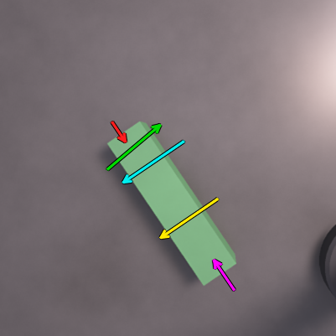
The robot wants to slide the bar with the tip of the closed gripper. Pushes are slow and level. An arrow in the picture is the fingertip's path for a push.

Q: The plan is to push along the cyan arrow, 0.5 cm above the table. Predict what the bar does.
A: It slides, and turns counterclockwise by about 35° (seen from above).

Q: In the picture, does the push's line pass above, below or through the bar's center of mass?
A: Above it

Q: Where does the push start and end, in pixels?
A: From (183, 141) to (123, 182)
